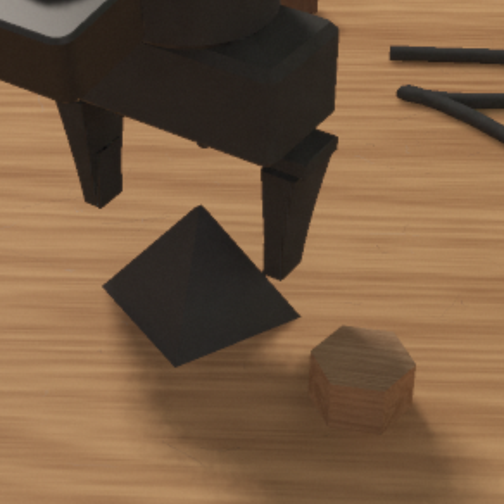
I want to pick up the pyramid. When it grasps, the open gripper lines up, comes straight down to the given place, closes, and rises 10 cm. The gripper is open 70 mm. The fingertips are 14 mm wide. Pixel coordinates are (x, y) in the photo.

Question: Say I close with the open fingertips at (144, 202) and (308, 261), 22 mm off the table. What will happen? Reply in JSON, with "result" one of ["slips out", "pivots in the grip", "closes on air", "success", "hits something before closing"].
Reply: {"result": "slips out"}
